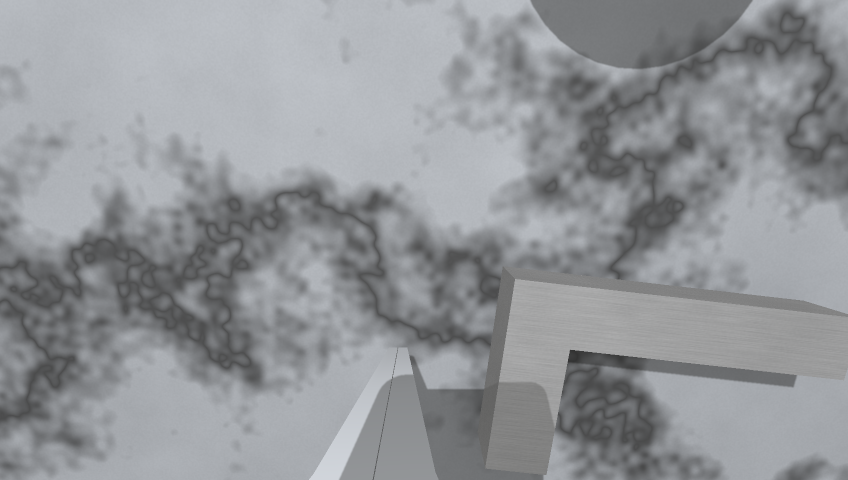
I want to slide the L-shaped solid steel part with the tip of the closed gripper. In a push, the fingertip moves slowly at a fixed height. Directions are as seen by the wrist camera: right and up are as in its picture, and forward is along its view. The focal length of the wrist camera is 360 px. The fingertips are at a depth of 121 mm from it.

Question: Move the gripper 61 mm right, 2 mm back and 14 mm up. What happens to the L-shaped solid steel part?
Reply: It slides, and turns clockwise by about 5° (seen from above).

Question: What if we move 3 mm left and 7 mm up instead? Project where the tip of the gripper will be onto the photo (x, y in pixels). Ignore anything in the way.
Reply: (389, 338)

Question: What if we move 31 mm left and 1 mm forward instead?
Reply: (308, 356)

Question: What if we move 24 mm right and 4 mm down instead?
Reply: (471, 370)
